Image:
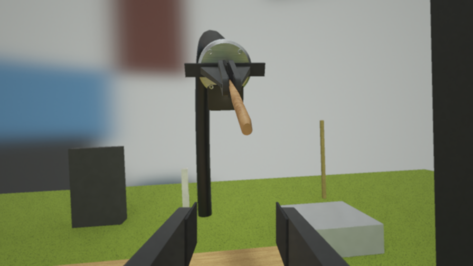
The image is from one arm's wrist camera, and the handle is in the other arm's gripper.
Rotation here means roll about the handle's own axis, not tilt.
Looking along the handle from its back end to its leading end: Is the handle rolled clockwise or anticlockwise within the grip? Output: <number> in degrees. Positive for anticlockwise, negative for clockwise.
-10
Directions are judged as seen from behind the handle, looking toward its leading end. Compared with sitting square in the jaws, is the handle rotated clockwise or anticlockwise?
clockwise
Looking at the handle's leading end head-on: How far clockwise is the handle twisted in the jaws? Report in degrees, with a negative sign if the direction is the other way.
-10
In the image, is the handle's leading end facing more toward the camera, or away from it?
toward
